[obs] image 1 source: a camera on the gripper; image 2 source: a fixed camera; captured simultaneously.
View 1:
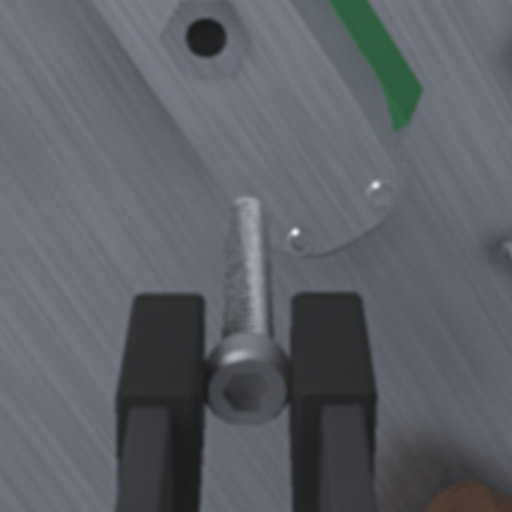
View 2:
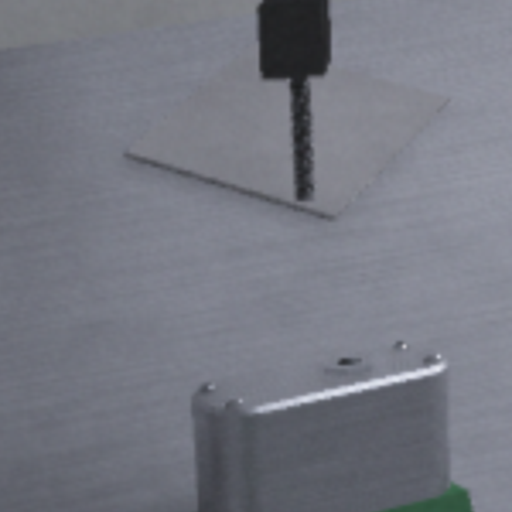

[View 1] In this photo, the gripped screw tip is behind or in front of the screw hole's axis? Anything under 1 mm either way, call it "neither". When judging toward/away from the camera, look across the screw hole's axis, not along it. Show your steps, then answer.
View 1: tip at x=248, y=215, screw hole at x=206, y=38
View 2: tip at x=305, y=199, screw hole at x=349, y=361
Let g be the gap along the axis, d the offset away from view 1's camera, and s the offset to the right in view 1
s ≈ 6.7 mm
In view 1 it looks 19.5 mm out along the axis: 0.31 g + 0.95 d - 0.06 s = 19.5
In view 2 it looks 37.1 mm out along the axis: 0.96 g + 0.04 d - 0.28 s = 37.1
Solving: g = 40.3 mm, d = 7.8 mm
Answer: Behind
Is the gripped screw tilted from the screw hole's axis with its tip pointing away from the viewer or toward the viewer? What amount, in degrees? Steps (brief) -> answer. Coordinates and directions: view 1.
Tip at x=248, y=215
30 mm back along its center line: x=247, y=360
If it were straight, that would be at x=247, y=360
The difference has a component of 0.0 px toward the viewer
At about 9.63 px/mm, that's 0.0 / 9.63 = 0.0 mm
Its tail end leans asin(0.0 / 30) = 0° that way
Answer: 0 degrees
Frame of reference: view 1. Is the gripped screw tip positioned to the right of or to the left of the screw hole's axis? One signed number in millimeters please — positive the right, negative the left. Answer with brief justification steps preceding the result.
Tip at x=248, y=215, screw hole at x=206, y=38
Gap along the axis ≈ 40.4 mm
Pushed straight in, it lands at x=250, y=91
Its miss has a component of 47.1 px to the right
Scale that way ≈ 7.03 px/mm
Offset = 47.1 / 7.03 = 6.7 mm
Answer: 6.7
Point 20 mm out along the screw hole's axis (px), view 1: x=200, y=86
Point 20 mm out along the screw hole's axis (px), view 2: x=345, y=279
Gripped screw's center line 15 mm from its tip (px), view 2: x=302, y=133
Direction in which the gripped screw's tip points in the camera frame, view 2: [0.11, 0.90, 0.42]
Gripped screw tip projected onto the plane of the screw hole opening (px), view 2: x=313, y=370
